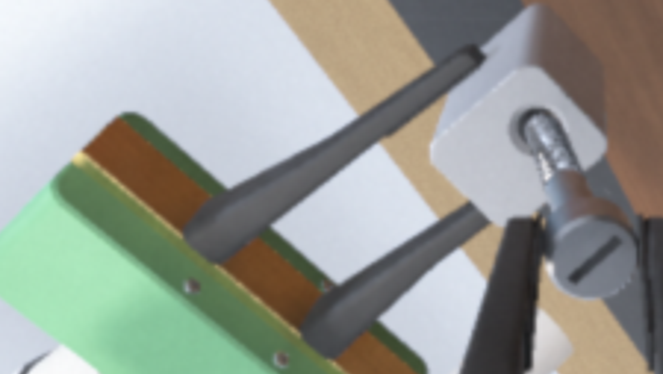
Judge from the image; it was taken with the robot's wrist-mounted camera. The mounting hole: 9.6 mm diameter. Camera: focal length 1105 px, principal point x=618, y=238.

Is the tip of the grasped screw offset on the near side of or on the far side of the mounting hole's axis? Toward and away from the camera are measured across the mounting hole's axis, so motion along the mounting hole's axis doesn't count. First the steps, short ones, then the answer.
Tip at x=544, y=130, mounting hole at x=538, y=130
Gap along the axis ≈ 18.9 mm
Pushed straight in, it lands at x=547, y=98
Its miss has a component of 32.9 px to the near side
Scale that way ≈ 4.3 px/mm
Offset = 32.9 / 4.3 = 7.7 mm
Answer: near side
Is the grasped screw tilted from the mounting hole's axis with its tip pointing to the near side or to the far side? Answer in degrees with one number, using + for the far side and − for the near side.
2
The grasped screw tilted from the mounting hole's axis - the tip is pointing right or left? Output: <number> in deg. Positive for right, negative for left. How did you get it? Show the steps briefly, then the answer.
Tip at x=544, y=130
50 mm back along its center line: x=587, y=241
If it were straight, that would be at x=532, y=244
The difference has a component of 54.3 px right
At about 6.19 px/mm, that's 54.3 / 6.19 = 8.8 mm
Its tail end leans asin(8.8 / 50) = 10° that way, so its tip points left
Answer: -10
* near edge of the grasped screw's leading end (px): x=546, y=112
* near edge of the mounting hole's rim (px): x=540, y=109
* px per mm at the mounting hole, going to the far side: 4.2
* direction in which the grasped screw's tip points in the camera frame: [-0.20, -0.44, 0.87]
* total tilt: 10°
